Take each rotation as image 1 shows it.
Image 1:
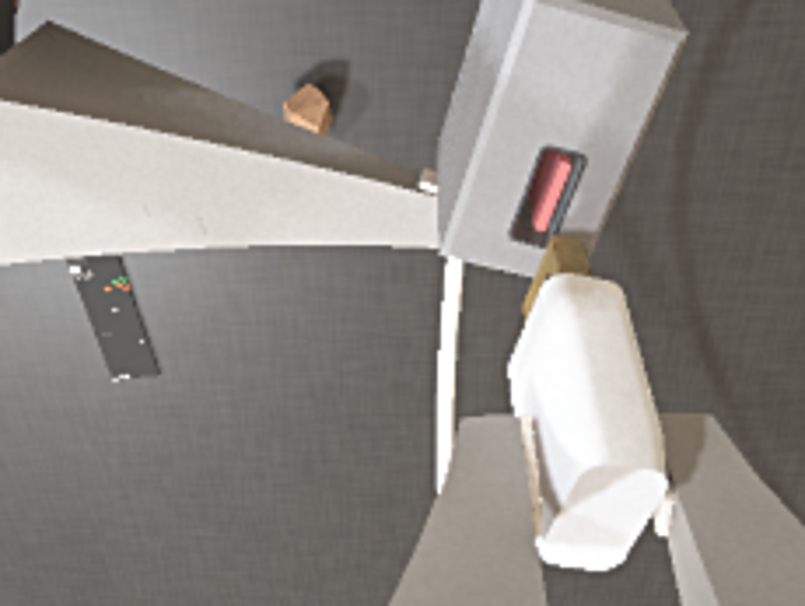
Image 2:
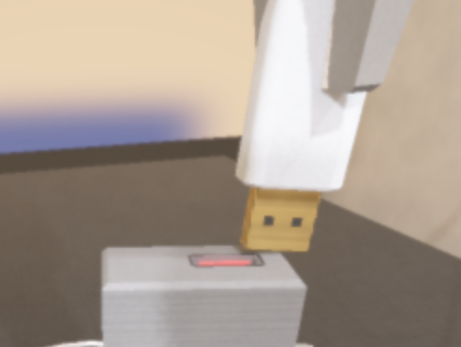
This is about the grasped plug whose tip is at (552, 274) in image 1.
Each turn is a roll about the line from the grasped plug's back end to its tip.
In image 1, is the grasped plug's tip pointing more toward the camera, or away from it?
away

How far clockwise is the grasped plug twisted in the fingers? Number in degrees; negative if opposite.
16
